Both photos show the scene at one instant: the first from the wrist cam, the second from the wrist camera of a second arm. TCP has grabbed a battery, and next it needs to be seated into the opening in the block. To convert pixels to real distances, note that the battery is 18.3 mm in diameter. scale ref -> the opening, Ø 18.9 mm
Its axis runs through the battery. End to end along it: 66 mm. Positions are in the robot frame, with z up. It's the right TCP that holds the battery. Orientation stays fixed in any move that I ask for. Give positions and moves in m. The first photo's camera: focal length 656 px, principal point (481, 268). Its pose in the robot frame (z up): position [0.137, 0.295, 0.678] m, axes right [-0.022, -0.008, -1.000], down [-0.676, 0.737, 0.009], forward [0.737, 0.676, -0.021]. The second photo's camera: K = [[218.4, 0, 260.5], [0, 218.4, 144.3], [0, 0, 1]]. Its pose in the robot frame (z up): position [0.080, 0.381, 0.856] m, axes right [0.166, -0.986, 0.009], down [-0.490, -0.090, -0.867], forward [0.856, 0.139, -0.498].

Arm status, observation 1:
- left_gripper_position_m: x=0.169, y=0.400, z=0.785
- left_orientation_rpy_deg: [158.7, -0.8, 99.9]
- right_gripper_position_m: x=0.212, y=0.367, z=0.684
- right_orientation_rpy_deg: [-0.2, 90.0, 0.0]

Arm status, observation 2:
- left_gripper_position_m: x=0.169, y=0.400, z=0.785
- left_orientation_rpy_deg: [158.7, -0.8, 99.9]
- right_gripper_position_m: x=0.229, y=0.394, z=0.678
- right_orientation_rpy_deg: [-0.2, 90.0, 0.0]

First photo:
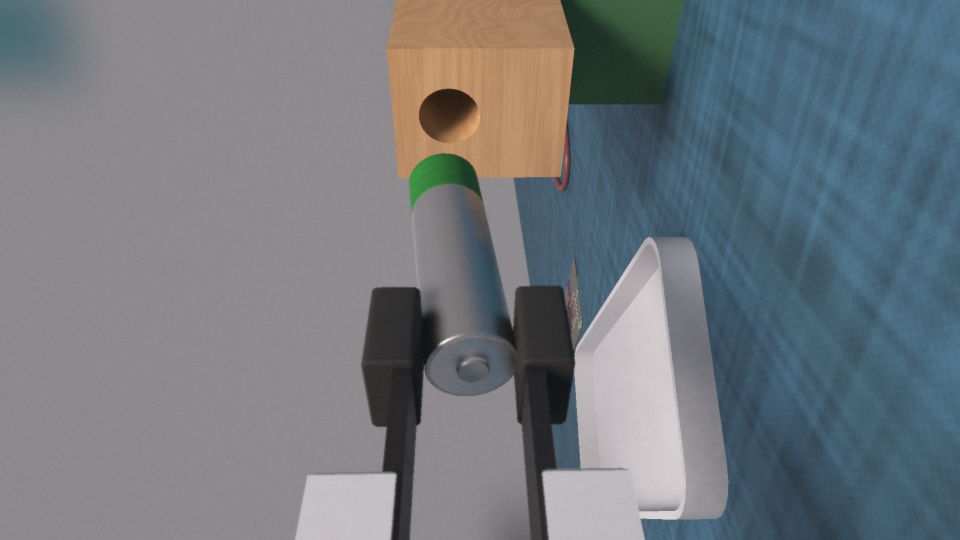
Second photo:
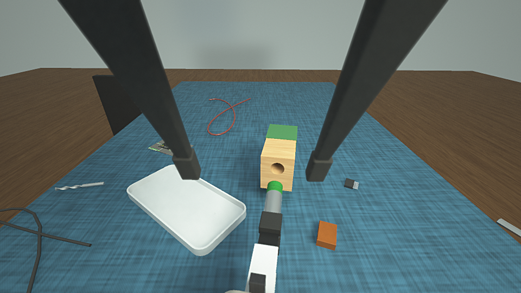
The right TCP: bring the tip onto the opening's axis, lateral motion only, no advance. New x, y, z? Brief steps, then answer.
Now at x=0.229, y=0.394, z=0.678
Move by x=0.000, y=0.001, z=-0.001
x: 0.229 + 0.000 = 0.229
y: 0.394 + 0.001 = 0.395
z: 0.678 - 0.001 = 0.677
Answer: x=0.229, y=0.395, z=0.677

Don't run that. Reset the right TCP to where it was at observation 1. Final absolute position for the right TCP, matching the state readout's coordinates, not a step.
x=0.212, y=0.367, z=0.684

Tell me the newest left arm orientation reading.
[158.7, -0.8, 99.9]
